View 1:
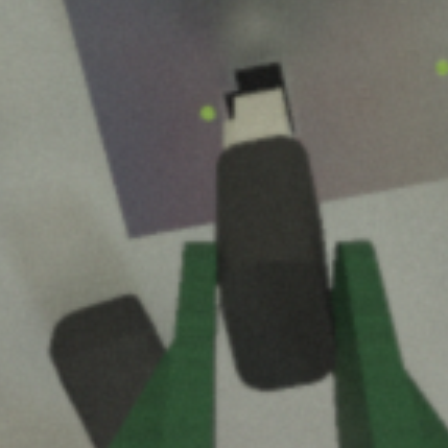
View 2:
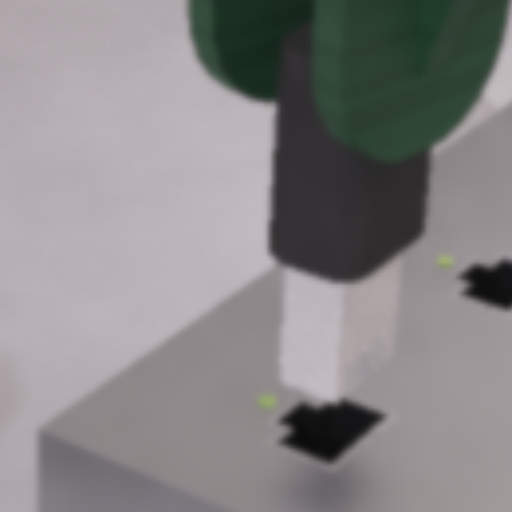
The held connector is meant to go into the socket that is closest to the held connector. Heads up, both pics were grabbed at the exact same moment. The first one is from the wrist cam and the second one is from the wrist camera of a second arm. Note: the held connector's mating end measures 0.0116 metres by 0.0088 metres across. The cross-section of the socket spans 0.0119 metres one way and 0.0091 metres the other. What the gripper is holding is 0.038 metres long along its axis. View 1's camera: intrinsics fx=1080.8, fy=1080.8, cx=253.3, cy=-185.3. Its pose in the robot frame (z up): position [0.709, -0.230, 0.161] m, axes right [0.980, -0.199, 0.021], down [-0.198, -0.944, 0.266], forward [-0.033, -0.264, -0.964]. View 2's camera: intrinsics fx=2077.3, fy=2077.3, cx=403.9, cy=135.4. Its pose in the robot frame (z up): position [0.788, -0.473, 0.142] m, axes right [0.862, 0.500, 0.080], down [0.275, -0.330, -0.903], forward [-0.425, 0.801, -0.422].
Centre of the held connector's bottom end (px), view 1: (266, 128)
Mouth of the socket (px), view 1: (264, 101)
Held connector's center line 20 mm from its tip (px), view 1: (271, 219)
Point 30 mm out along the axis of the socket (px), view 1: (272, 233)
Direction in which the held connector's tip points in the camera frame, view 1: [-0.02, -0.27, 0.96]
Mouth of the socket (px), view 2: (333, 429)
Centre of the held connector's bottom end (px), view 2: (337, 370)
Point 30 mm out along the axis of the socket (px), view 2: (352, 175)
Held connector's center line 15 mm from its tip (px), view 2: (347, 243)
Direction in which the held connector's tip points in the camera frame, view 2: [-0.08, 0.90, 0.42]
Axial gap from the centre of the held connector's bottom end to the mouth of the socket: 7.3 mm
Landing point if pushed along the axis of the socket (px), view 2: (333, 429)
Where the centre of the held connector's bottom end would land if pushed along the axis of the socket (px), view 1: (264, 101)

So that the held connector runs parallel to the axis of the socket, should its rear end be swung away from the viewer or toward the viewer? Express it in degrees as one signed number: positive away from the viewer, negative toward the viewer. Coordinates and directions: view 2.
0

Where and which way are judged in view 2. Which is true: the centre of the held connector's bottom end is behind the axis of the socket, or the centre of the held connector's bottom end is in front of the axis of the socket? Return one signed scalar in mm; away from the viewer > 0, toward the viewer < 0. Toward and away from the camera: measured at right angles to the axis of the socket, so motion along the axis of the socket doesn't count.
0.0
